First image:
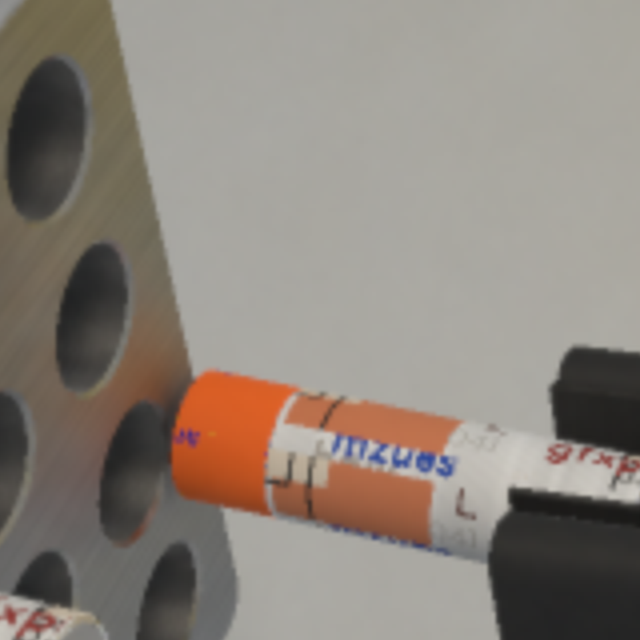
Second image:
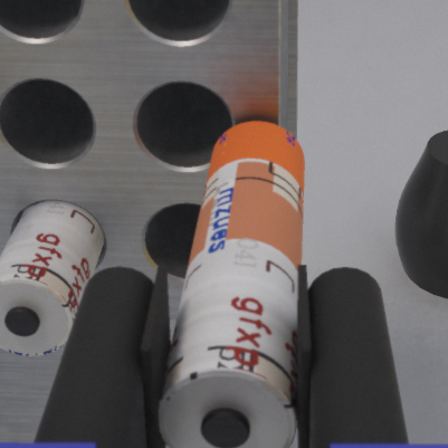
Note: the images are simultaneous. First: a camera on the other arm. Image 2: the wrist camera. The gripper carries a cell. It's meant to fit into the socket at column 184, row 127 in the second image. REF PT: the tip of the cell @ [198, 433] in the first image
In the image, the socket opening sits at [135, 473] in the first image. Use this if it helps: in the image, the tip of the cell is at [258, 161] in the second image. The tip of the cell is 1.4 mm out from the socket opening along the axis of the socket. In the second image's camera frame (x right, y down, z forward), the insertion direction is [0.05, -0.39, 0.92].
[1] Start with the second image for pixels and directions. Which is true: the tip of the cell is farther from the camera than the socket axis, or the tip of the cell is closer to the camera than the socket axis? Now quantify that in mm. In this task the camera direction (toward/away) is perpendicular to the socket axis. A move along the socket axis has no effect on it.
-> 3.3 mm farther
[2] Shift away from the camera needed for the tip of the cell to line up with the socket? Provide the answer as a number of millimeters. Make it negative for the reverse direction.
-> -3.3
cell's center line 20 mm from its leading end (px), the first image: [332, 462]
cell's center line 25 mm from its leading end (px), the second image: [248, 238]
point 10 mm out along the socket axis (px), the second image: [176, 154]
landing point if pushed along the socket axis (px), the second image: [258, 157]
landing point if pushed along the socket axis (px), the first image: [189, 432]
